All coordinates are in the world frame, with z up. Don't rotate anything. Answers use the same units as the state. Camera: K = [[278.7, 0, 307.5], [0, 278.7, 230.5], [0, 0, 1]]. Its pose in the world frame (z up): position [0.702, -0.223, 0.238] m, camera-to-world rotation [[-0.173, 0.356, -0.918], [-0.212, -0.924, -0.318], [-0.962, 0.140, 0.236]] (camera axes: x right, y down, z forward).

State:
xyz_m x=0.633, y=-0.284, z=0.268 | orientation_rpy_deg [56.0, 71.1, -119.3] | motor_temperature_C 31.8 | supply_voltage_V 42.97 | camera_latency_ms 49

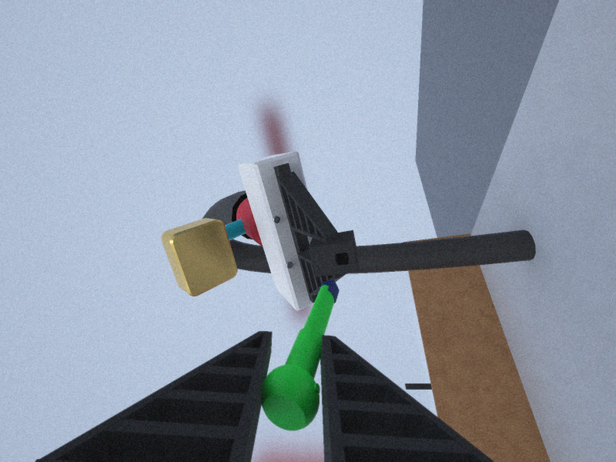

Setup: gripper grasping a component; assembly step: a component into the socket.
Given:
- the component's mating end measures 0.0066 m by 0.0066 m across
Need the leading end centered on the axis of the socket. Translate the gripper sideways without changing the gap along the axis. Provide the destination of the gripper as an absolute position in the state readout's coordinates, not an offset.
x=0.633, y=-0.284, z=0.264
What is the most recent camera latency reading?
49 ms
